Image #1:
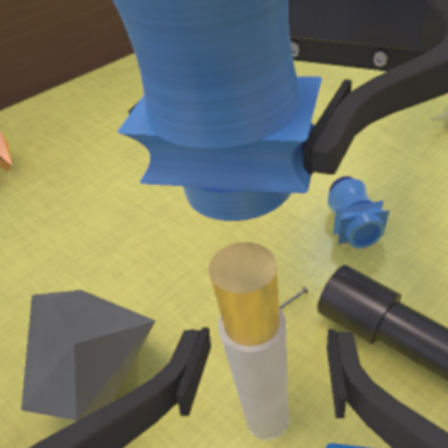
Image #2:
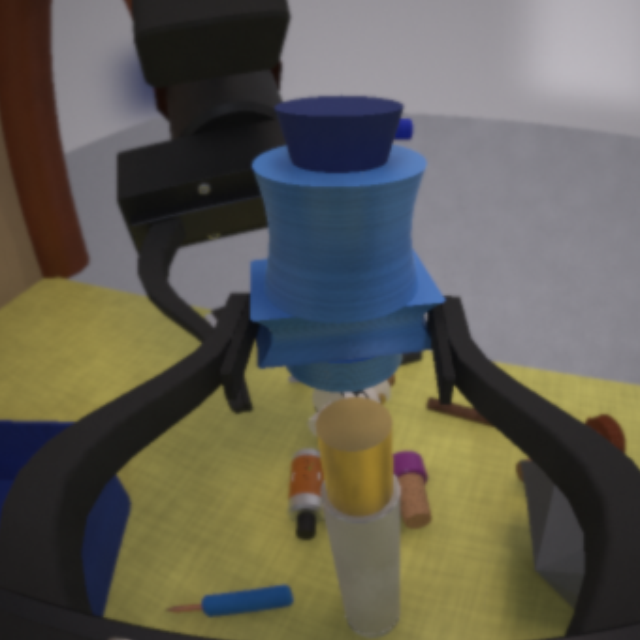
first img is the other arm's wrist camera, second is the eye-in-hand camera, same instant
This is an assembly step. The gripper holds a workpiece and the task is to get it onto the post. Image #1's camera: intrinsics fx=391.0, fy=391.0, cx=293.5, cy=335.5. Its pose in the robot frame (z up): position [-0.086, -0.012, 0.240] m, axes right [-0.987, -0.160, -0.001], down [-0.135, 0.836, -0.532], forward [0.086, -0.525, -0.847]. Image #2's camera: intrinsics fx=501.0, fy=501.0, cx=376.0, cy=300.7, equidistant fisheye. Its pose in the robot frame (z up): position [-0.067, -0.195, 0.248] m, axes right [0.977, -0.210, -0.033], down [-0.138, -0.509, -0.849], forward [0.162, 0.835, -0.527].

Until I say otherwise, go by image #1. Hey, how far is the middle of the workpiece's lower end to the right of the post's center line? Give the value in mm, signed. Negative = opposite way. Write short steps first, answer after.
Lower end at (240, 185), post at (242, 266)
Gap along the axis ≈ 28.2 mm
Pushed straight on, it lands at (250, 259)
Its miss has a component of 8.5 px to the right
Scale that way ≈ 3.1 px/mm
Offset = 8.5 / 3.1 = 2.7 mm
Final answer: 2.7
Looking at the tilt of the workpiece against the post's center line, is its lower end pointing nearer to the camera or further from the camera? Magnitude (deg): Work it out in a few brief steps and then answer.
If it were straight, the workpiece would be seen about 54° from end-on
It's seen about 55° from end-on
Its upper end leans 55 - 54 = 1° further from the camera, so its lower end points nearer to the camera
Final answer: 1 degree nearer
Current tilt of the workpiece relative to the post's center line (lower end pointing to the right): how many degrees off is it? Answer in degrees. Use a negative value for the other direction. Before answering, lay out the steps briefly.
Lower end at (240, 185)
30 mm back along its center line: (215, 55)
If it were straight, that would be at (222, 56)
The difference has a component of 7.0 px to the left
At about 5.0 px/mm, that's 7.0 / 5.0 = 1.4 mm
Its upper end leans asin(1.4 / 30) = 3° that way, so its lower end points to the right
Final answer: 3
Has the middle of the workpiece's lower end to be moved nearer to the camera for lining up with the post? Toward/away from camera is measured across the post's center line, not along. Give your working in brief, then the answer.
Image #1: lower end at (240, 185), post at (242, 266)
Image #2: lower end at (342, 353), post at (353, 422)
Let g be the gap along the axis, d the offset away from image #1's camera, and s the offset to the right in image #1
s ≈ 2.8 mm
In image #1 it looks 21.1 mm out along the axis: 0.68 g + 0.73 d - 0.01 s = 21.1
In image #2 it looks 17.1 mm out along the axis: 0.7 g - 0.64 d - 0.31 s = 17.1
Solving: g = 28.2 mm, d = 2.7 mm
Final answer: yes
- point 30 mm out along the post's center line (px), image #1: (229, 186)
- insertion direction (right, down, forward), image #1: [0.00, 0.53, 0.85]
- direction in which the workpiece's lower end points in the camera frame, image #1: [0.05, 0.55, 0.84]
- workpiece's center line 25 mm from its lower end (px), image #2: (340, 262)
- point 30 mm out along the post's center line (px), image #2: (346, 338)
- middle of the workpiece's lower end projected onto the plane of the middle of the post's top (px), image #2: (350, 432)
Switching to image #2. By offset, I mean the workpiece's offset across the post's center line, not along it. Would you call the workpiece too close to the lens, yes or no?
Yes
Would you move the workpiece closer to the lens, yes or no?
No
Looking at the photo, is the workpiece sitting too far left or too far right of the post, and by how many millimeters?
Too far left, 1.3 mm
